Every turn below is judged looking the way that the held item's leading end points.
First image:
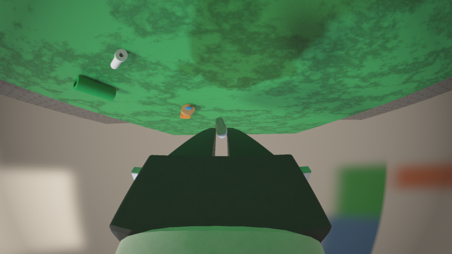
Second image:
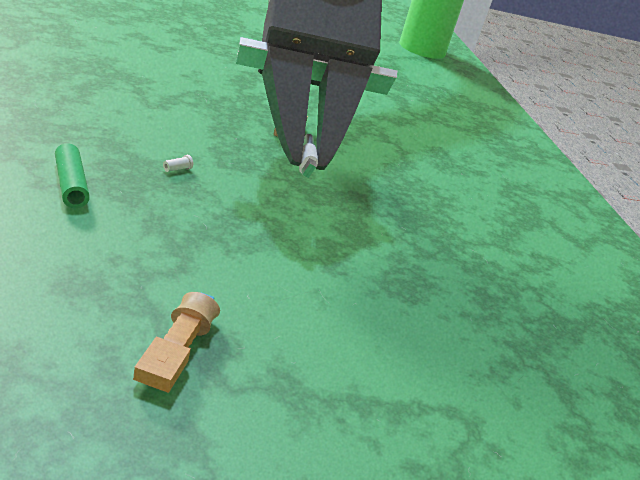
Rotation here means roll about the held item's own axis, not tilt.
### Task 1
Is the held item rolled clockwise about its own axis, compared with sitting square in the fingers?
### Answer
no
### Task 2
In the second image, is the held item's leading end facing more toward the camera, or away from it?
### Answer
toward
